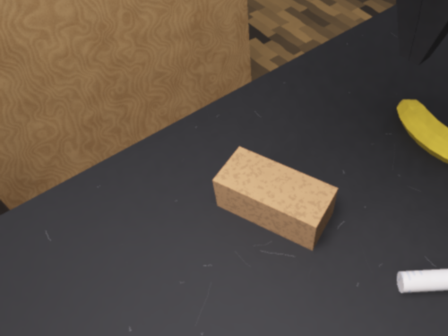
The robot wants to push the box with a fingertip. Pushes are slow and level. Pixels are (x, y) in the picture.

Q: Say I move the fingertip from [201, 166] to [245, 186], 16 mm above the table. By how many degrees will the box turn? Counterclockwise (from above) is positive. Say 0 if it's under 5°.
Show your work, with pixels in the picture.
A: In the picture, it goes mostly right.
The center of mass is at [275, 197].
The push's line passes through the center of mass.
Pushing right, through the center of mass, slides it with almost no turn.
Answer: 0
